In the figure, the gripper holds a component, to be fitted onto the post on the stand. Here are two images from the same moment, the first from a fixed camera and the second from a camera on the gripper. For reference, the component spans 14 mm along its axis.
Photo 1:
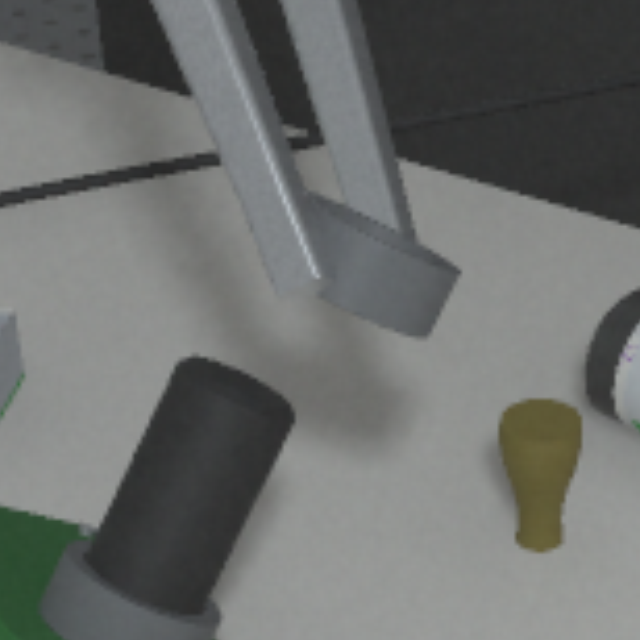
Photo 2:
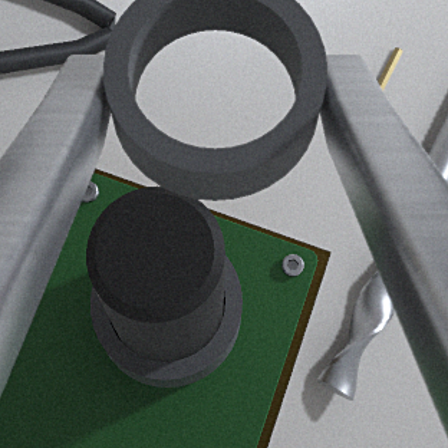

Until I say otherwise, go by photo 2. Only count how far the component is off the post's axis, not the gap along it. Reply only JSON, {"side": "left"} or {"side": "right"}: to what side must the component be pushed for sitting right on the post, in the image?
{"side": "left"}
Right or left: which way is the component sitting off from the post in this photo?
right
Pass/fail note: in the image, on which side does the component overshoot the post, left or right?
Right
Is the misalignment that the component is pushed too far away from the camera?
Yes
